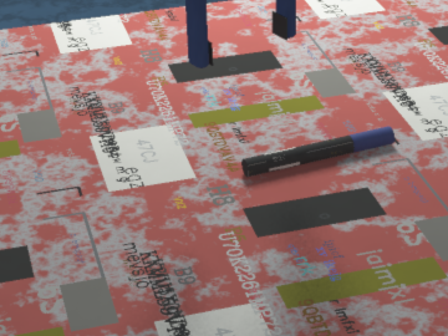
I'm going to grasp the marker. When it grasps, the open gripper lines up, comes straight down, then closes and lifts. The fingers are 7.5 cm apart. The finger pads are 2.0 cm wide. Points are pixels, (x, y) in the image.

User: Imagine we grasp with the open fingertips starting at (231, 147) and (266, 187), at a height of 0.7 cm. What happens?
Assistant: It's held firmly, and lifts cleanly.
